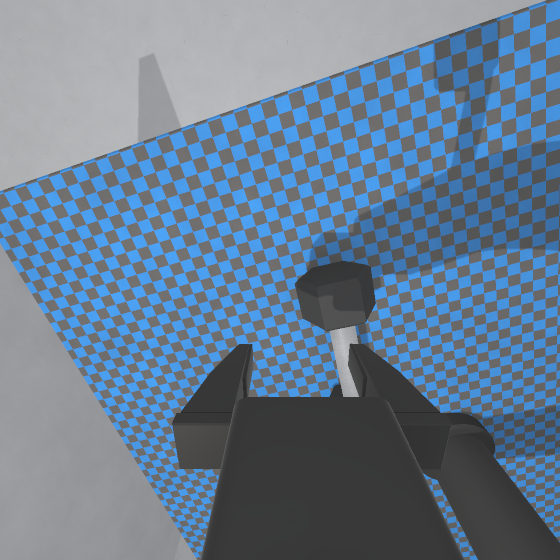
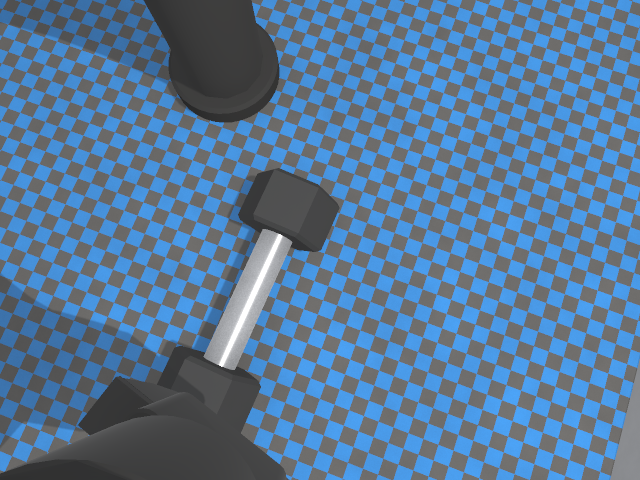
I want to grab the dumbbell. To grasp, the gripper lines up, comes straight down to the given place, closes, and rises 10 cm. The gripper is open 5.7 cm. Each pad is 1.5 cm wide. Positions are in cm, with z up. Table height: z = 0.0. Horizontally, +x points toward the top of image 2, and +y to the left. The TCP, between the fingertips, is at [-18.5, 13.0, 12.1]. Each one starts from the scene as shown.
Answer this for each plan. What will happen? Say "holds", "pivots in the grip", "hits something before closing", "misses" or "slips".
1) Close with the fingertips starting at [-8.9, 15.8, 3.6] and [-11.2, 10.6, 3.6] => slips
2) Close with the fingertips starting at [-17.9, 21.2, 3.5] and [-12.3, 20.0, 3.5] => misses
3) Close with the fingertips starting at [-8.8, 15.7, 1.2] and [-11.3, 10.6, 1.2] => holds
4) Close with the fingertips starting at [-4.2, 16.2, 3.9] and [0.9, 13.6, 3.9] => misses
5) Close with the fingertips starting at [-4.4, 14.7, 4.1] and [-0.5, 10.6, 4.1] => slips
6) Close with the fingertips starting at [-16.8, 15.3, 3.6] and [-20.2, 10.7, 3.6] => hits something before closing
